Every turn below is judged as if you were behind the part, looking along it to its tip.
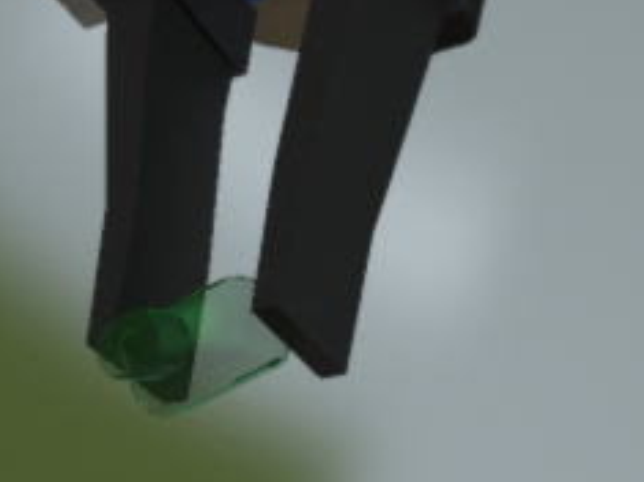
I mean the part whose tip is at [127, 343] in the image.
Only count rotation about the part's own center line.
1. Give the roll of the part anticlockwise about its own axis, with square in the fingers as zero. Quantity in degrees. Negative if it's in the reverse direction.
-14.4
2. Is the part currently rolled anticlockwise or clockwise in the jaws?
clockwise
